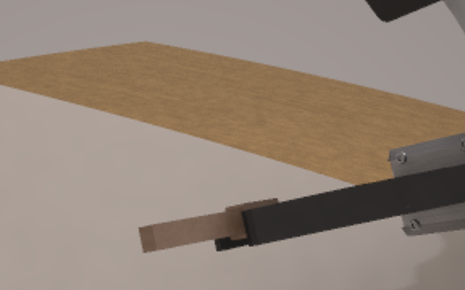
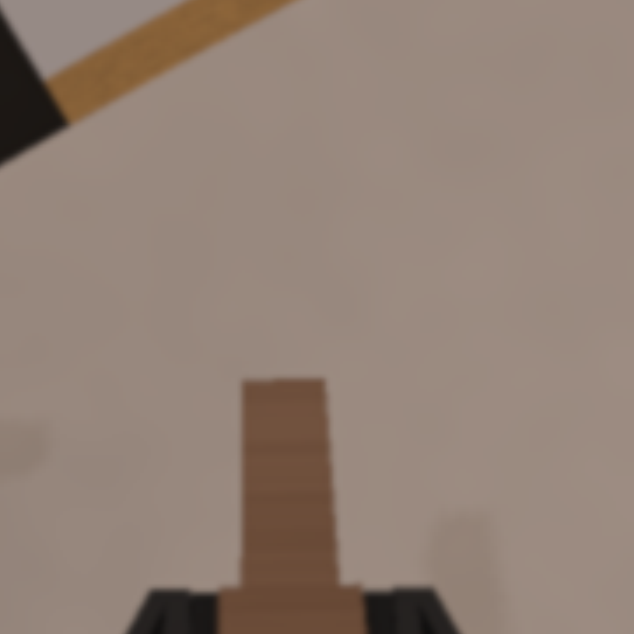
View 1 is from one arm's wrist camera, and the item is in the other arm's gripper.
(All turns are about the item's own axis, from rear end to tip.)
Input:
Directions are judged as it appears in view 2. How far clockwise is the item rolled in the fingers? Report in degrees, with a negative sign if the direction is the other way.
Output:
0
